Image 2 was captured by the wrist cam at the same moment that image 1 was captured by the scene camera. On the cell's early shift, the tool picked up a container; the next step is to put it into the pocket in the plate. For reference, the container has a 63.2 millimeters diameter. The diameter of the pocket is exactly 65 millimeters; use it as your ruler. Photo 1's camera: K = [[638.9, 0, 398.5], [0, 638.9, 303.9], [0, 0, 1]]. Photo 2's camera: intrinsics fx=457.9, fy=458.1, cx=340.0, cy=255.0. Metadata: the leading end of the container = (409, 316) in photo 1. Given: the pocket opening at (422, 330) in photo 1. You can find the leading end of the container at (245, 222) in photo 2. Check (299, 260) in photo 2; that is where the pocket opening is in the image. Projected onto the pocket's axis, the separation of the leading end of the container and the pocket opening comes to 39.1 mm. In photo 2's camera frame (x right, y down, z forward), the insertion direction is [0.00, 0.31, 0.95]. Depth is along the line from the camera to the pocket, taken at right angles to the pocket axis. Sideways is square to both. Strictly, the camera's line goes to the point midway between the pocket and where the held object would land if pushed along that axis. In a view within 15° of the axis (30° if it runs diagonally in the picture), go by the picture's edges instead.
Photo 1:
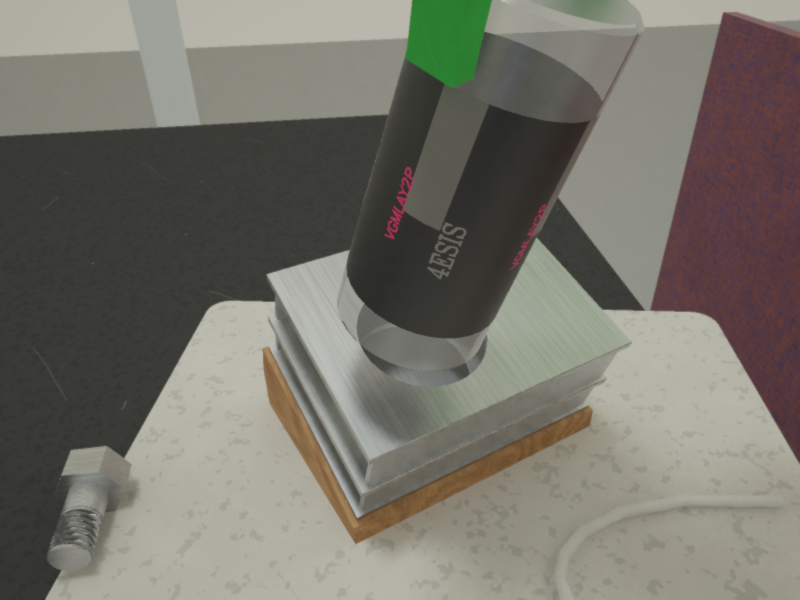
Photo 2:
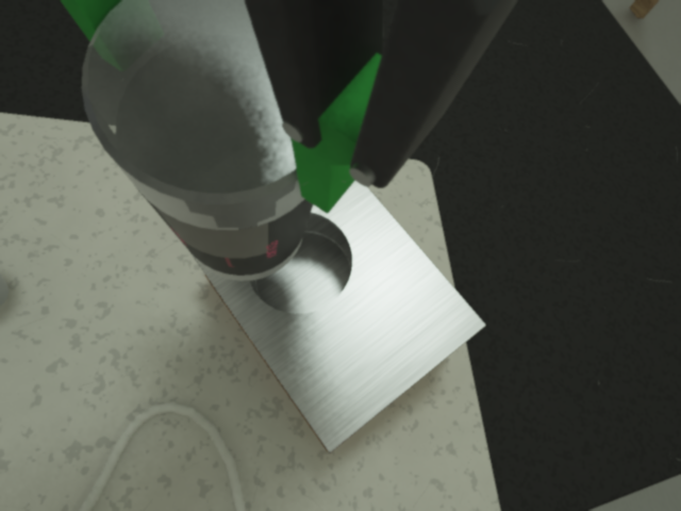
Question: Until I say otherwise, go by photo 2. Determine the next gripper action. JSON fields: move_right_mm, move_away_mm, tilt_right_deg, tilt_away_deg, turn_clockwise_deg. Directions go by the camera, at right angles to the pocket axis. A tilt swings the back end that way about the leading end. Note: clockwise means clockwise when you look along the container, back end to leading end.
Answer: {"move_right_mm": 19.9, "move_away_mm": -18.5, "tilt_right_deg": -5, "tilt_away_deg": 10, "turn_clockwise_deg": 0}
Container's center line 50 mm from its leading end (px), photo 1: (447, 220)
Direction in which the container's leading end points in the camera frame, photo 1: [-0.27, 0.72, 0.64]
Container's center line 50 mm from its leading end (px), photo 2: (239, 191)
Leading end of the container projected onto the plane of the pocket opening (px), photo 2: (257, 246)
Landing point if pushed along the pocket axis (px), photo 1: (397, 369)
